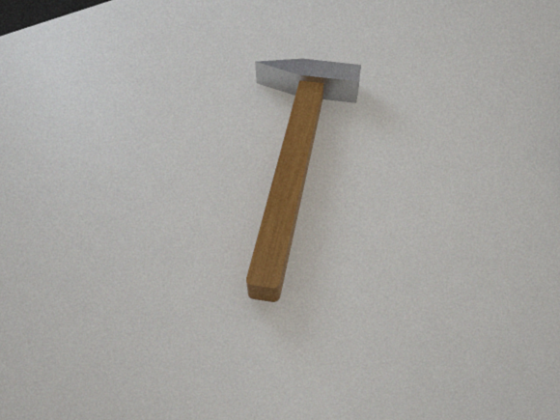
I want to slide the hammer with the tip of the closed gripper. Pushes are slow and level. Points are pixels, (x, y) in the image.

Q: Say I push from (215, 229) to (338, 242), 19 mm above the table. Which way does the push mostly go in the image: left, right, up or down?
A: right

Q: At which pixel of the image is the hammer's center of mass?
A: (314, 90)

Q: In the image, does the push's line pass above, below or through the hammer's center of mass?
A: Below it

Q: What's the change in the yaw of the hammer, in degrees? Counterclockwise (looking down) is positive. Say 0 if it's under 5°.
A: 21
